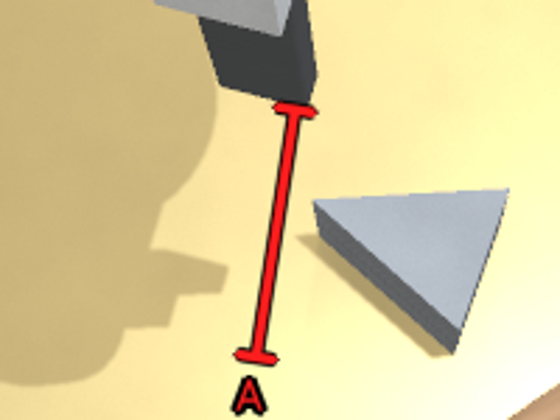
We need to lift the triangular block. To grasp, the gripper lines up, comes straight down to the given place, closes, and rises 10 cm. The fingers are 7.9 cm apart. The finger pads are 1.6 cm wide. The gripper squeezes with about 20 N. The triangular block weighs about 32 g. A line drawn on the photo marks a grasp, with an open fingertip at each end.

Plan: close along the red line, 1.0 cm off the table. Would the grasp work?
No
